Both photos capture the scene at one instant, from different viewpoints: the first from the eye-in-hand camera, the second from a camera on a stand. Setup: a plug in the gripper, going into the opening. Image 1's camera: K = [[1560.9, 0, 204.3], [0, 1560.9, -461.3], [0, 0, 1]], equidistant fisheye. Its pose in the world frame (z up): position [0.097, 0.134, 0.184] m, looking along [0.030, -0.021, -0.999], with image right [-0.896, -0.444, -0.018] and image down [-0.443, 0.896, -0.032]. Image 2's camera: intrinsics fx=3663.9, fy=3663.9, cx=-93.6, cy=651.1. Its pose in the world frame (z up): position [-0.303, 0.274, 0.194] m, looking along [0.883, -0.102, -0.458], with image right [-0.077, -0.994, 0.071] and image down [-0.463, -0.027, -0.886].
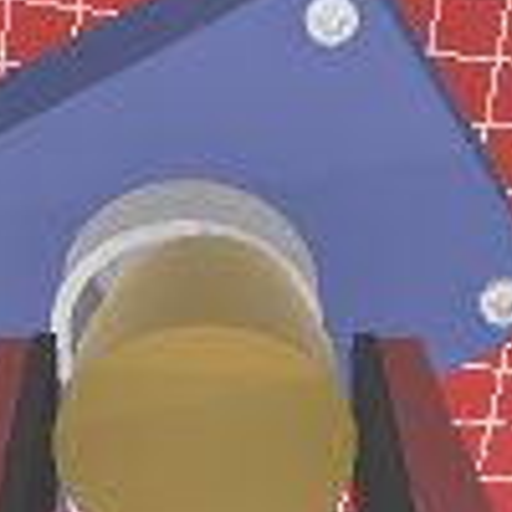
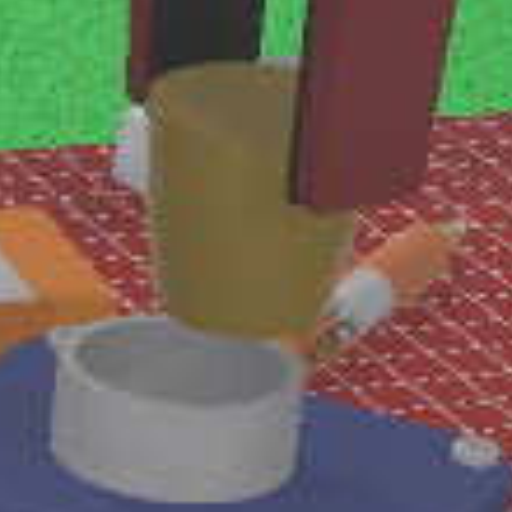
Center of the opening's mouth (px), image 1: (186, 340)
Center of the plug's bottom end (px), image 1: (204, 320)
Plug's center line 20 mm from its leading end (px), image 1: (204, 429)
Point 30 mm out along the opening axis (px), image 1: (175, 499)
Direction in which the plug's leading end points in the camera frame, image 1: [0.00, 0.00, 1.00]
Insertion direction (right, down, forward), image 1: [0.02, 0.03, 1.00]
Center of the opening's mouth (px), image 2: (181, 361)
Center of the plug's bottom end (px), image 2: (241, 303)
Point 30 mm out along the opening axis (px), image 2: (211, 102)
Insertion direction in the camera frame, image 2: [-0.07, 0.89, 0.46]
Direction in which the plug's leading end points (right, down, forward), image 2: [-0.05, 0.87, 0.49]
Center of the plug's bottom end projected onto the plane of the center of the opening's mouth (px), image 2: (235, 360)
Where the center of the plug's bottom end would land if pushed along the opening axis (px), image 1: (206, 290)
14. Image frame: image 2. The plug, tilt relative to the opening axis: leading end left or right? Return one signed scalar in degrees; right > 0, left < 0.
1
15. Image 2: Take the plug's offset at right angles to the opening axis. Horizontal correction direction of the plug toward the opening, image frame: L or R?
L
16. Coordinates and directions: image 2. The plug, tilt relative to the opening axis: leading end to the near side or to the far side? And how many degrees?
Far side, 2°
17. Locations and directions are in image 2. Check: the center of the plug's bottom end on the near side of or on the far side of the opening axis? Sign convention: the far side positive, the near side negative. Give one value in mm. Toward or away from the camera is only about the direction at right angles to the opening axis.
2.0
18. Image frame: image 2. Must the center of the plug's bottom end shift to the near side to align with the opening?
Yes
